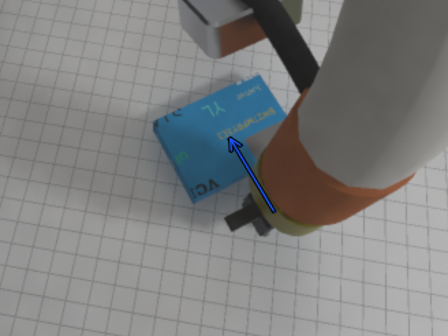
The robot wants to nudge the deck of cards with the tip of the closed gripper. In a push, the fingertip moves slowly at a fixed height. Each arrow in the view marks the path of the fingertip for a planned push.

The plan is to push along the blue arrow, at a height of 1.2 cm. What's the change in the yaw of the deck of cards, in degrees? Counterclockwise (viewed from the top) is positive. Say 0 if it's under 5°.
0
